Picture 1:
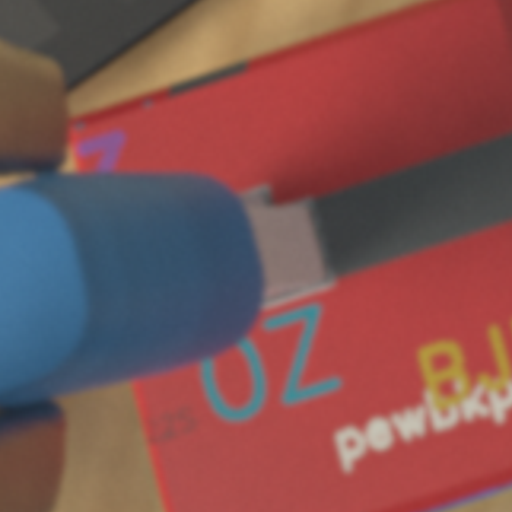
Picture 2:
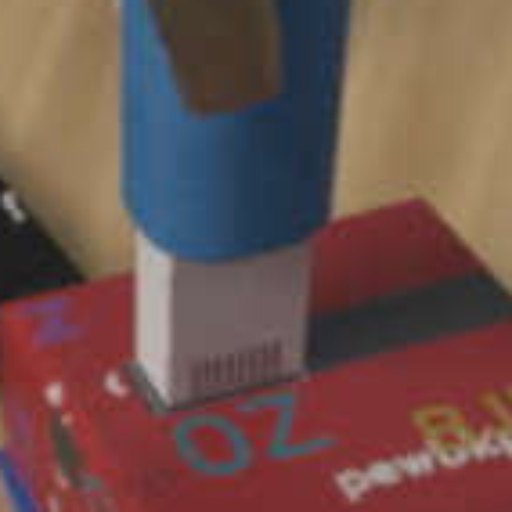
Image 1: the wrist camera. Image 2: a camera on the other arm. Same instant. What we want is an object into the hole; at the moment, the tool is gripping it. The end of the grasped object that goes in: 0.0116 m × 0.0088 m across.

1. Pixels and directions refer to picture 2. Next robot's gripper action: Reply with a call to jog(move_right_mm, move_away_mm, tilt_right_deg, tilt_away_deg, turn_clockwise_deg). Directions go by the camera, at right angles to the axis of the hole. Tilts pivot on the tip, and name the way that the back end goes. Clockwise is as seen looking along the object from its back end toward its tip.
jog(-0.1, 0.0, 0, 0, 0)
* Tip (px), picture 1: [253, 264]
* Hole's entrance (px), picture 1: [252, 264]
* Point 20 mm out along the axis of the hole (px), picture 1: [138, 275]
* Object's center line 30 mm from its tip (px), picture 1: [69, 284]
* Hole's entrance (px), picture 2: [217, 370]
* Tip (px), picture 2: [218, 368]
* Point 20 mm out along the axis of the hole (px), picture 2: [226, 149]
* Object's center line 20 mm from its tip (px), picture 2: [228, 148]
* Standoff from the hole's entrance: 0.2 mm
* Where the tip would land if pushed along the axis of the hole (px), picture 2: [218, 370]
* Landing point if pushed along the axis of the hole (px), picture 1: [253, 264]
